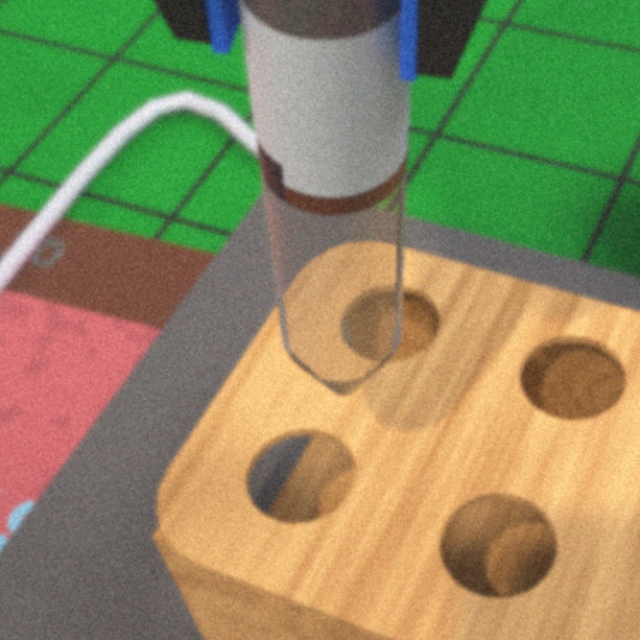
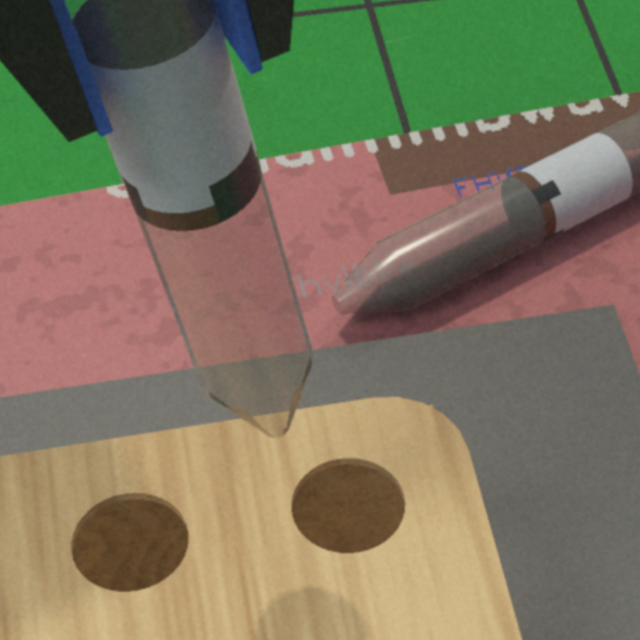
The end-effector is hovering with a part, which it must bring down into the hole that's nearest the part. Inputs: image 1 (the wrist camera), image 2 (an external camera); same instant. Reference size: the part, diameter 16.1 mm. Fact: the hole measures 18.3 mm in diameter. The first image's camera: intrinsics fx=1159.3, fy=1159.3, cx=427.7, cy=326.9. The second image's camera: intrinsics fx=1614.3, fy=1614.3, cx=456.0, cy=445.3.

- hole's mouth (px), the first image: (301, 474)
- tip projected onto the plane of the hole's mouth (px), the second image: (285, 527)
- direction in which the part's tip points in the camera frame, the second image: [0.11, 0.60, 0.80]
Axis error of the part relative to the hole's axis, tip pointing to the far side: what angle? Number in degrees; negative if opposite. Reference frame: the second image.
-2.3
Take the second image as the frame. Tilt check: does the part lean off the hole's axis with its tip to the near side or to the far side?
near side
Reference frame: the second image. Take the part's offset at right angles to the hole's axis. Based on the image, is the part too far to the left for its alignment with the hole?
Yes
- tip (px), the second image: (276, 426)
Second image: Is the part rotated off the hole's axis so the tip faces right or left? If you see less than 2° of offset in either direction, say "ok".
right
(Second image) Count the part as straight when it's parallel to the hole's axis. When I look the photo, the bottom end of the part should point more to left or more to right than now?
left
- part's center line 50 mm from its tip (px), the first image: (333, 149)
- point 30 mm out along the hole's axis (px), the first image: (269, 362)
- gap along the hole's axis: 27 mm
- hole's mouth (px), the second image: (348, 504)
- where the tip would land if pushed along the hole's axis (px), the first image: (364, 484)
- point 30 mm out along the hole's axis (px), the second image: (344, 391)
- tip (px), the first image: (343, 384)
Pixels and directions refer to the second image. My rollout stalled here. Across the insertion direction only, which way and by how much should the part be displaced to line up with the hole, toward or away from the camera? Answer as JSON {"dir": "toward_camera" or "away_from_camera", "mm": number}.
{"dir": "away_from_camera", "mm": 3}
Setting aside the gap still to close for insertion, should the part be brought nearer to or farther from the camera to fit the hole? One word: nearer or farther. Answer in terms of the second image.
farther
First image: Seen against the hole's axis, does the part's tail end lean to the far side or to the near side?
near side
